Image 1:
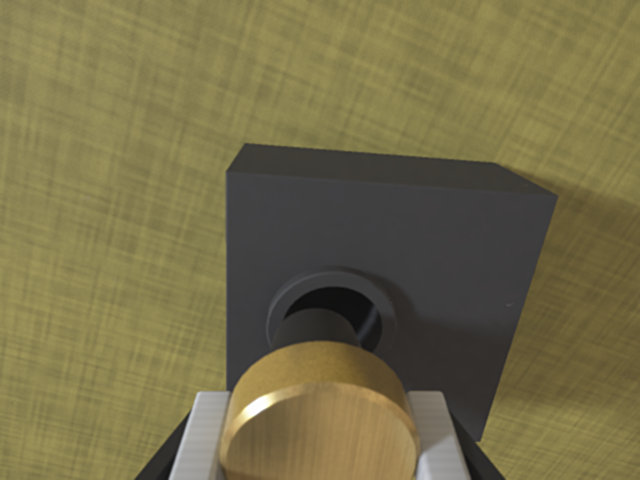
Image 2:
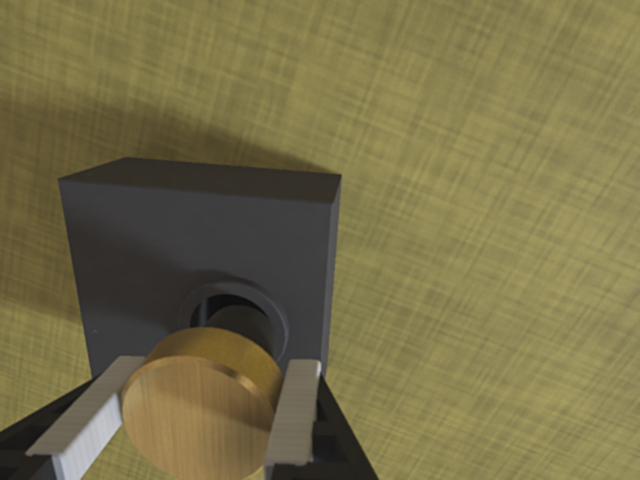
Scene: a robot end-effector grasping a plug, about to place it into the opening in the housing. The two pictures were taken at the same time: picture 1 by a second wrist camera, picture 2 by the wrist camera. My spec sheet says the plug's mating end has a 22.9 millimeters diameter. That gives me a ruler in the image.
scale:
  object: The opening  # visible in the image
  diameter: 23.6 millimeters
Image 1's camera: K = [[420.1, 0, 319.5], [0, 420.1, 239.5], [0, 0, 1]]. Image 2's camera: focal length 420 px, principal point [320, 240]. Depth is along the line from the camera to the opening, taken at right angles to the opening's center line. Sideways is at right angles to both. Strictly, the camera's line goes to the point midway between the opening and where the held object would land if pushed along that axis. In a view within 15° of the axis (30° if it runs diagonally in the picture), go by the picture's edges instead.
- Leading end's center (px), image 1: [315, 343]
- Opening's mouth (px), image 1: [332, 330]
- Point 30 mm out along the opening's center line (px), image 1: [344, 436]
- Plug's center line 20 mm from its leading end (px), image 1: [318, 411]
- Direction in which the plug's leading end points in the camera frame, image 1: [-0.04, -0.39, 0.92]
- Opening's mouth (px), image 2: [231, 332]
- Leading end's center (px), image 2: [242, 336]
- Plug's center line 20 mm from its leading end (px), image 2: [216, 388]
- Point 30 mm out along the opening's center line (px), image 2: [186, 413]
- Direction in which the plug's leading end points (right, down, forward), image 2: [0.11, -0.35, 0.93]
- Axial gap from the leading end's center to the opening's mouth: 3.3 mm
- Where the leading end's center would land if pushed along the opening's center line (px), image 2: [245, 329]
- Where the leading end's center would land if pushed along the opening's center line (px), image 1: [314, 334]

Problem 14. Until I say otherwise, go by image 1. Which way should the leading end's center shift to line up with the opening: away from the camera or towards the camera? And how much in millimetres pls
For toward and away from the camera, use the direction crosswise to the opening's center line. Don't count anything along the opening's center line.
0.8 mm towards

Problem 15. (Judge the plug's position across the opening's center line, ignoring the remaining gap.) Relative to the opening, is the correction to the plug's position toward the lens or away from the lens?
Toward the lens

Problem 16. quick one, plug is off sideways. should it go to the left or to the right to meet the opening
to the right

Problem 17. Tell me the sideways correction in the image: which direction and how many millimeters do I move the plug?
Right, 4.2 mm

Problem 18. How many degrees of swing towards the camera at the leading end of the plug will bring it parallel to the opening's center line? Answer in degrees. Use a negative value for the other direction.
0
